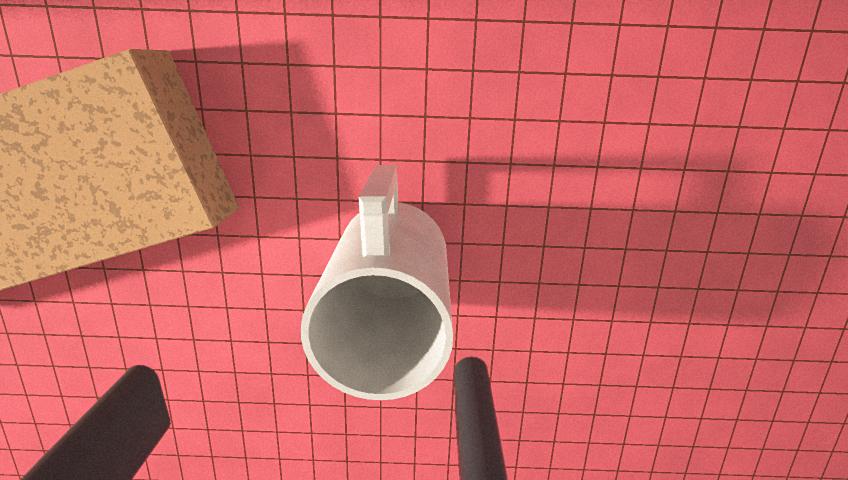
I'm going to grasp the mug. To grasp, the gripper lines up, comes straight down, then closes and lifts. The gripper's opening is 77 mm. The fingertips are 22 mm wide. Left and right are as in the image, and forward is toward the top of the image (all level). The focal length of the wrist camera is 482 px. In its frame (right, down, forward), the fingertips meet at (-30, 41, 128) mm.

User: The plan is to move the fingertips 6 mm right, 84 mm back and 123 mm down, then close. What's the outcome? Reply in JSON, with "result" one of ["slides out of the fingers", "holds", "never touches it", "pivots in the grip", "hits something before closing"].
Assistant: {"result": "never touches it"}

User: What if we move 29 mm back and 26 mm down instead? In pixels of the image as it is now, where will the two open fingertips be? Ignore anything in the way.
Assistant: (222, 418) and (449, 413)

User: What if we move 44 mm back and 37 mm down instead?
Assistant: (239, 430) and (447, 426)

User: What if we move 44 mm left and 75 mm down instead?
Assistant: (153, 278) and (338, 273)

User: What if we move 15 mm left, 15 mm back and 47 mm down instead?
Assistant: (198, 349) and (406, 344)
